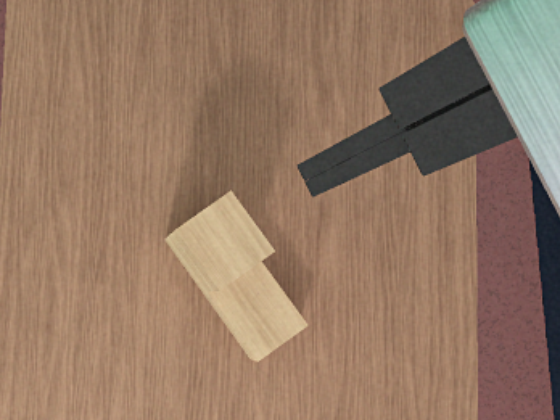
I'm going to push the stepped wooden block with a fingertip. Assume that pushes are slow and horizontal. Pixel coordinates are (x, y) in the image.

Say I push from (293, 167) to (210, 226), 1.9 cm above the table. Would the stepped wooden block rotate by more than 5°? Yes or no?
Yes
